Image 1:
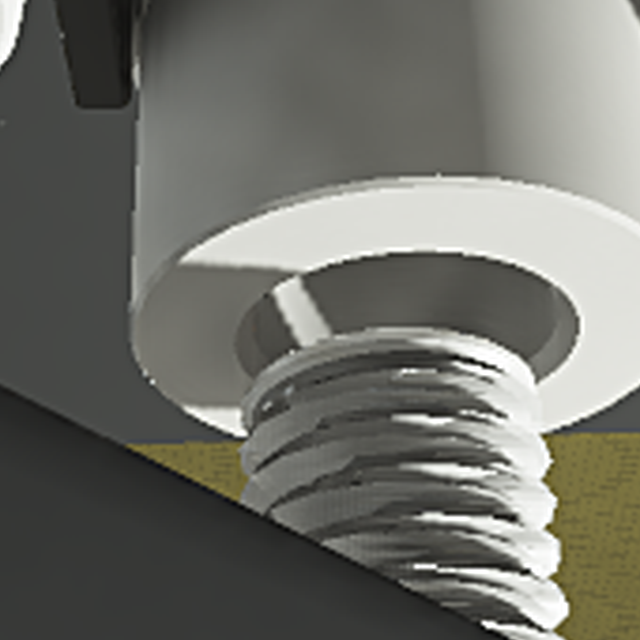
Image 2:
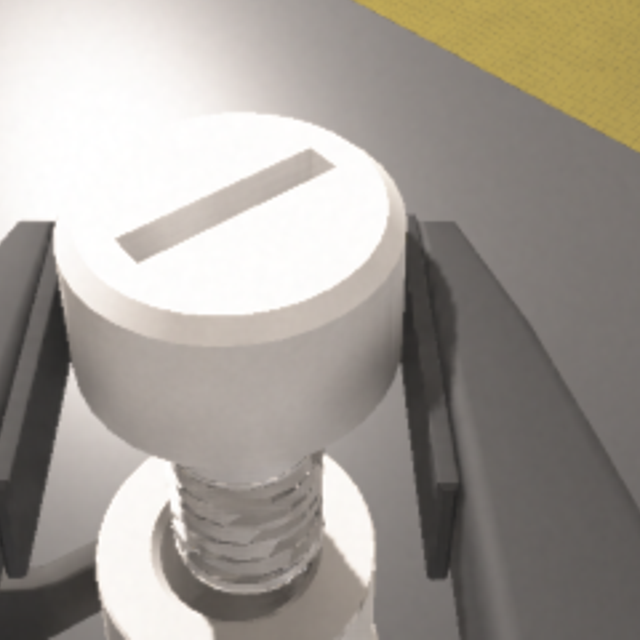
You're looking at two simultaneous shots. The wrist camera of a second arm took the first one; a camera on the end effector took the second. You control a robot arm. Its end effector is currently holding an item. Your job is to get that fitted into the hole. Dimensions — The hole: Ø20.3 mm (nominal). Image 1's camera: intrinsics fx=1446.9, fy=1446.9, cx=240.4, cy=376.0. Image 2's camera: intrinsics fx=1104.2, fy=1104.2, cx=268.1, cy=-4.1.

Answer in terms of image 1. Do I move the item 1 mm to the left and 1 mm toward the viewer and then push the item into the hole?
No. That move goes the wrong way. Shift the item 1 mm to the right and 1 mm toward the viewer. Then push it straight in.
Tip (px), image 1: [387, 395]
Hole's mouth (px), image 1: [405, 344]
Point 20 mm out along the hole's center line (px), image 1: [423, 635]
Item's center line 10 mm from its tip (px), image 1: [398, 536]
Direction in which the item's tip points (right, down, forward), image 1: [-0.02, -0.88, 0.47]
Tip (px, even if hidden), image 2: [248, 527]
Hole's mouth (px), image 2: [236, 540]
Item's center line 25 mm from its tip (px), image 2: [240, 389]
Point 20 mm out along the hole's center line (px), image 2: [231, 437]
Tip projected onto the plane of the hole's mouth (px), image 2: [249, 542]
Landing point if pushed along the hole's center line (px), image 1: [385, 352]
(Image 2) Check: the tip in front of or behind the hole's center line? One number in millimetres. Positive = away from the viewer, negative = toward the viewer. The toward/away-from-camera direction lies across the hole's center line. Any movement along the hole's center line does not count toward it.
0
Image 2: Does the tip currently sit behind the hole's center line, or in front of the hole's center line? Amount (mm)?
0 mm
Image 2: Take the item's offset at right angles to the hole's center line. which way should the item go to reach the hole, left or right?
left
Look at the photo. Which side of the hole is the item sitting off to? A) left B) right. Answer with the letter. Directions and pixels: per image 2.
B
